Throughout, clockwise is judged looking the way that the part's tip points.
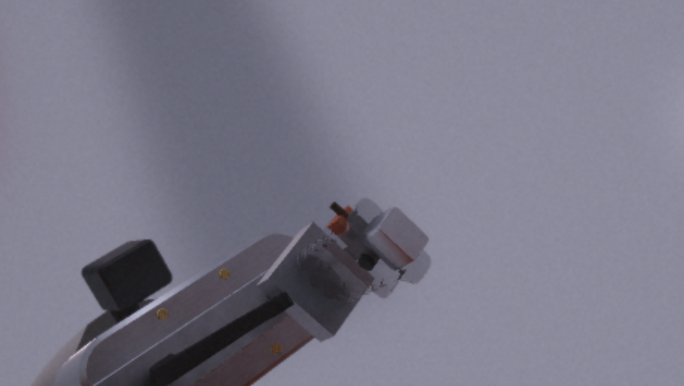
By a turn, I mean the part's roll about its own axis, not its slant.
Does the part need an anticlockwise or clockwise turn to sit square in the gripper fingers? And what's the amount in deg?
anticlockwise, 16 deg
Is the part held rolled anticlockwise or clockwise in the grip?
clockwise
